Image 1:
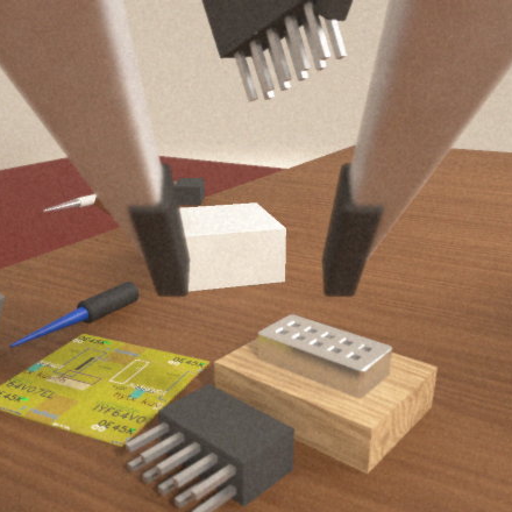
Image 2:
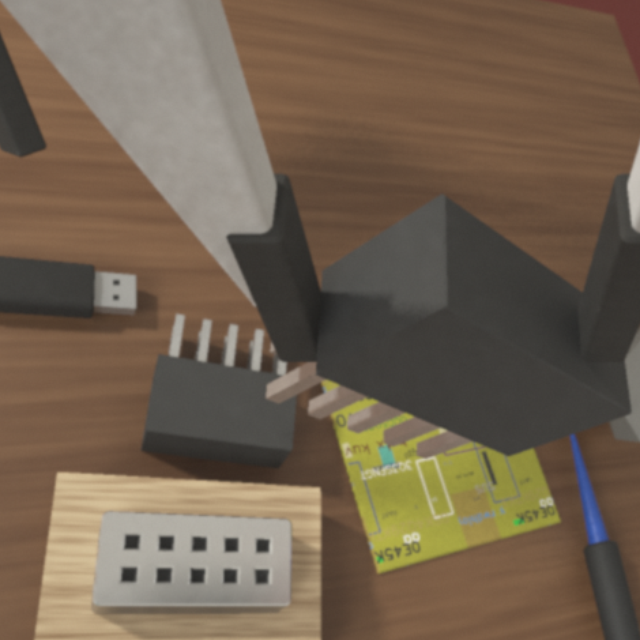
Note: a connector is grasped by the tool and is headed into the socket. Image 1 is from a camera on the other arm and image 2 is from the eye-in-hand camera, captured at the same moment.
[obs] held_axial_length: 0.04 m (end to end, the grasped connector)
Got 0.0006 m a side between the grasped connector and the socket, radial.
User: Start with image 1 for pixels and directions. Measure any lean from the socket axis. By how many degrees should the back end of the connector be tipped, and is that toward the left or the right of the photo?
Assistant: 19.4°, toward the right.

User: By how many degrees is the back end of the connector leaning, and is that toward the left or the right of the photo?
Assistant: 19.4°, toward the left.

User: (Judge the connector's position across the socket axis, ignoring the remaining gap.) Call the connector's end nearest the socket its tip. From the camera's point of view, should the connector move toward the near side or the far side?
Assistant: Toward the near side.

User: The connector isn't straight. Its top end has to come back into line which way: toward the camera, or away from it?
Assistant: toward

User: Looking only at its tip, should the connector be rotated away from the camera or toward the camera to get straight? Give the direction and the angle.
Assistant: Away from the camera, 13.9°

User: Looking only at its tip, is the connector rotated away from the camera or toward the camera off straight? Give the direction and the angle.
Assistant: Toward the camera, 13.9°

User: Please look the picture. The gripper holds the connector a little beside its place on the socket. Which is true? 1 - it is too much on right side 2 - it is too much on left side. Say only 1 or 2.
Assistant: 2
